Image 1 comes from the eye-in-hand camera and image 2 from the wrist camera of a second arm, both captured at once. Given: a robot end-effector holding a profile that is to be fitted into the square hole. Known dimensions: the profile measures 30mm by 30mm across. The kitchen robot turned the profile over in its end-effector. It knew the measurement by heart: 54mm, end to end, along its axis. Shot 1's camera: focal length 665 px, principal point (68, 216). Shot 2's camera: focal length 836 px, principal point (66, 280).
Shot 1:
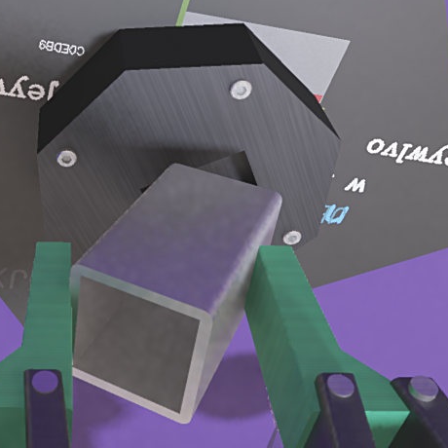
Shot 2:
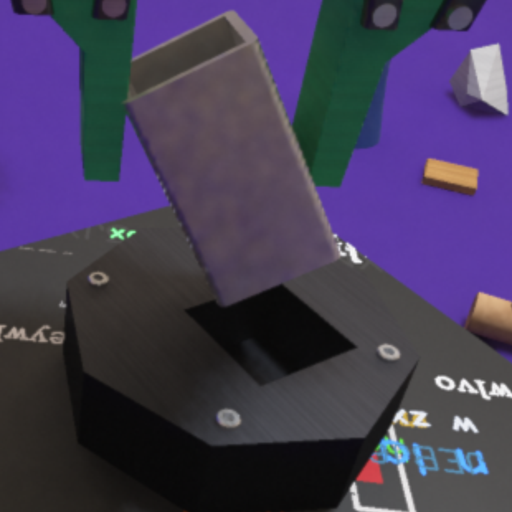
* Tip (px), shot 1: (214, 226)
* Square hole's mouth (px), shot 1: (207, 208)
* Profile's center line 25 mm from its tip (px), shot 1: (181, 273)
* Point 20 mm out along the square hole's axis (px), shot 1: (220, 255)
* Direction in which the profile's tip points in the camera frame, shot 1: [0.48, -0.43, 0.76]
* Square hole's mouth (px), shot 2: (269, 328)
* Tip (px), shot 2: (266, 253)
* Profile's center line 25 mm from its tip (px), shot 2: (229, 168)
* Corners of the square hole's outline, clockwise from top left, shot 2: (183, 309), (276, 278), (358, 347), (260, 386)
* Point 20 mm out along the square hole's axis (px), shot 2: (285, 263)
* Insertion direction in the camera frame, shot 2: [-0.05, 0.79, 0.61]
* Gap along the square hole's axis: 17.3 mm
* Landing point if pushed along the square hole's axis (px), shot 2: (253, 308)
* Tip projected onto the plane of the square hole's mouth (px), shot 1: (204, 187)
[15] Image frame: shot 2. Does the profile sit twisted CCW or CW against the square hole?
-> It sits twisted 27° CW.
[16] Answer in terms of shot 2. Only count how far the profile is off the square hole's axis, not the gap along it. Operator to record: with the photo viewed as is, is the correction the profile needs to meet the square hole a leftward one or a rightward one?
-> Rightward
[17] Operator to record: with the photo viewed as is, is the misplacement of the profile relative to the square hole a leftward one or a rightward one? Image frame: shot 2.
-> Leftward
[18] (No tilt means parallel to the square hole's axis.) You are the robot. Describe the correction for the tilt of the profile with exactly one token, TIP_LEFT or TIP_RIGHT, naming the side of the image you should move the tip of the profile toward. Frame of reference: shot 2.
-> TIP_LEFT
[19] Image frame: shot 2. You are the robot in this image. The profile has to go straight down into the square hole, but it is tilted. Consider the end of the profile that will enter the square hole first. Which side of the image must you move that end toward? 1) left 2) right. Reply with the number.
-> 1
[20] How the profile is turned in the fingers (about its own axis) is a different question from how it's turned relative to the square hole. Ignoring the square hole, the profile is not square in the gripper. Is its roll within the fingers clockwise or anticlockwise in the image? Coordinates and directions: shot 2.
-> Clockwise
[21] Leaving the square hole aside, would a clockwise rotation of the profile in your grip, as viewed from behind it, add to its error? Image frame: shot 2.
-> Yes
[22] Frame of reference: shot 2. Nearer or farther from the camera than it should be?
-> farther
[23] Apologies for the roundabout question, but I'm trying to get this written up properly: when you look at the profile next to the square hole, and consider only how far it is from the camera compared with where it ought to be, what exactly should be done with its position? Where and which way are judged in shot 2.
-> Move it closer to the camera
